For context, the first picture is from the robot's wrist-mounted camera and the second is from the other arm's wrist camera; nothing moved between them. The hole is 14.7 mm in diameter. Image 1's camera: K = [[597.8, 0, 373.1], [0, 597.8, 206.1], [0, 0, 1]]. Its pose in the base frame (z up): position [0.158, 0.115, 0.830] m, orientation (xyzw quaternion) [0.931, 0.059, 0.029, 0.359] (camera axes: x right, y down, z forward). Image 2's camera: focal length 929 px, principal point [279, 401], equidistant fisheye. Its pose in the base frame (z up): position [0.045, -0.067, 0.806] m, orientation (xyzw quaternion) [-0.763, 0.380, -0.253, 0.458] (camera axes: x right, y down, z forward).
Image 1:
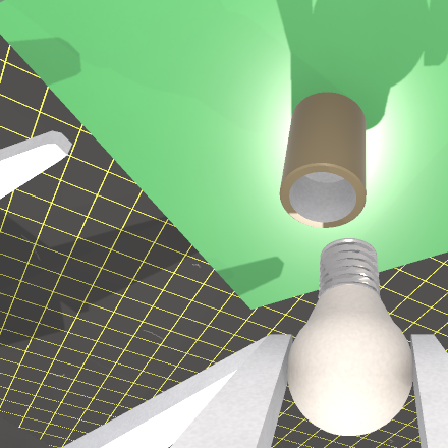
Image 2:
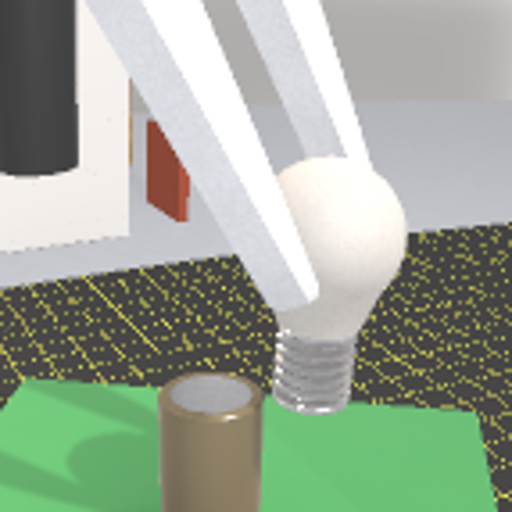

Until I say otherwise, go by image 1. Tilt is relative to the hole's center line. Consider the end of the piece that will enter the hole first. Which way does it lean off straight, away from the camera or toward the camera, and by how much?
Toward the camera, 2.1°
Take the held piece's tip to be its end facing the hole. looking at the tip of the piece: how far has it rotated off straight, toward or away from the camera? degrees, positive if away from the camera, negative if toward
-2.1°
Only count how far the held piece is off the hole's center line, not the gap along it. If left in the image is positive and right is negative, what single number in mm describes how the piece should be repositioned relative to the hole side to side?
+6.5 mm
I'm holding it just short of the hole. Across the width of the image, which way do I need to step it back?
To the left.
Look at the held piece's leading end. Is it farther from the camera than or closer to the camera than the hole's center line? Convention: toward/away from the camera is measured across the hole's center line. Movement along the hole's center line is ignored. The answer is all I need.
farther
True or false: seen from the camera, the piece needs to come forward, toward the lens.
True
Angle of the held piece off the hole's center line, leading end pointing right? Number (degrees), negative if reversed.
-2.0
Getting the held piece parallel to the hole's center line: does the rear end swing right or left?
left
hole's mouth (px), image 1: [323, 198]
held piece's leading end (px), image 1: [348, 256]
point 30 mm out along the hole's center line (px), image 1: [314, 306]
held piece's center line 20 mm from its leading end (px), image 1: [349, 327]
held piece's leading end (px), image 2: [309, 398]
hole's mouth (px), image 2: [211, 393]
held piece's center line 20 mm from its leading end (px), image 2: [322, 290]
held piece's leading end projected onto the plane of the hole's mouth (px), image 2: [309, 406]
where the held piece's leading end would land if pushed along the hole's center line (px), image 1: [348, 251]
